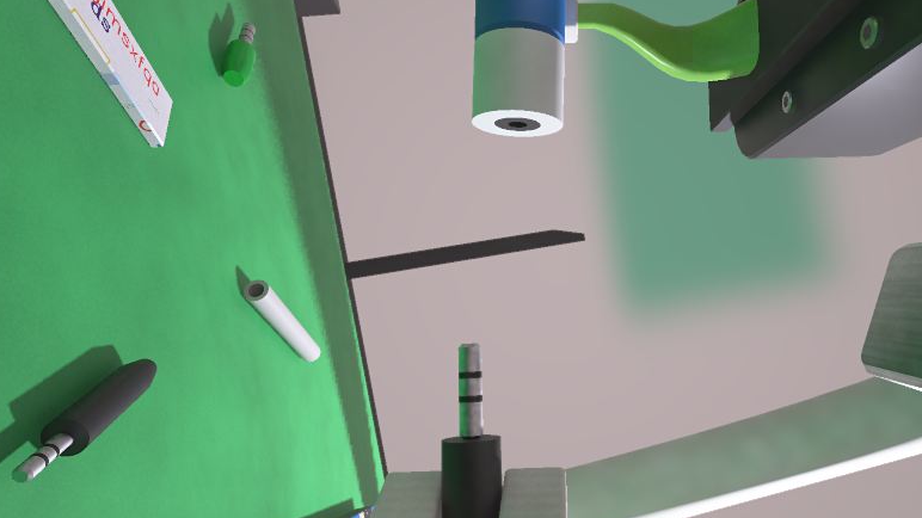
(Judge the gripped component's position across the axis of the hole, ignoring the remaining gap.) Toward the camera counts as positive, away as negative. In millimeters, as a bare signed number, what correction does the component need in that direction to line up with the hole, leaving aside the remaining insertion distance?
-19.7
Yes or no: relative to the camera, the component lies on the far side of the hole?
No
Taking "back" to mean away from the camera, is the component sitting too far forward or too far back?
too far forward
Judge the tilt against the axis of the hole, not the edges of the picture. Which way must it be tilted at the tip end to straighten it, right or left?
right
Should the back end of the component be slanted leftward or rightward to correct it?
It should be slanted leftward.
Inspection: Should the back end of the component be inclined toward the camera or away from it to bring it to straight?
The back end should be inclined 7.8° away from the camera.
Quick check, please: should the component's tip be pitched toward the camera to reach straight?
Yes
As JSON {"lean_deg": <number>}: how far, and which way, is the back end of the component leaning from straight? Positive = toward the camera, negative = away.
{"lean_deg": 7.8}
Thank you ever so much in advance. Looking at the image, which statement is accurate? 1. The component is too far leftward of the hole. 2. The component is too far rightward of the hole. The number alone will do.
1
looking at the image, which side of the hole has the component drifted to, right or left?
left
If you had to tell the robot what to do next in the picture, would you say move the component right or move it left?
I'd say move it right.
